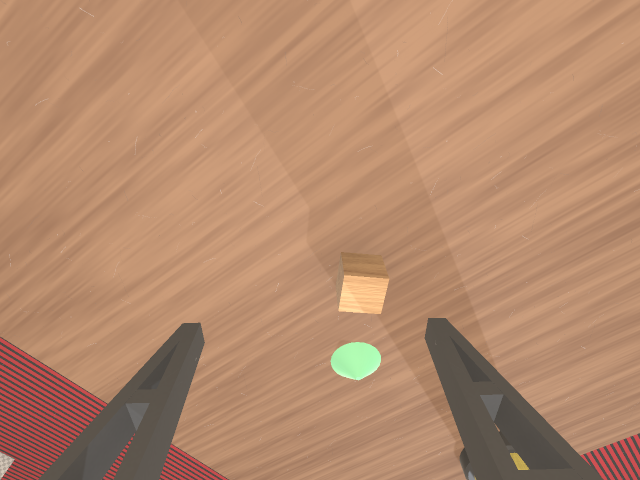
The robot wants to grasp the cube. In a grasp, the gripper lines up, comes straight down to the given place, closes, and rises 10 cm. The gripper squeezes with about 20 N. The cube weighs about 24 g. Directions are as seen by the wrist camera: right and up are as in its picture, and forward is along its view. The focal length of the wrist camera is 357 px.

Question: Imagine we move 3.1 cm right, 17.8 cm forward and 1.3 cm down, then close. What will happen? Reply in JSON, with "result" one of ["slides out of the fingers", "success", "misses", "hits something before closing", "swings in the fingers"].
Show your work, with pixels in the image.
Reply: Open fingertips: (316, 290) and (397, 288)
Their height above the table: 2.6 cm
Way in: clear.
The fingers overlap it by 0.8 cm from their tips.
Width at the pads: 3.4 cm
Once gripped, the pads press on it about 5° from head-on.
Weight: about 24 g
Center of mass: (360, 282), 0.0 cm horizontally from the middle of where it's gripped
The pads can hold that.
Answer: {"result": "success"}

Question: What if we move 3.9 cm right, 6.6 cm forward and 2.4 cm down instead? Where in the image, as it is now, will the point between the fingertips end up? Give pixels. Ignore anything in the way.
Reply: (400, 346)
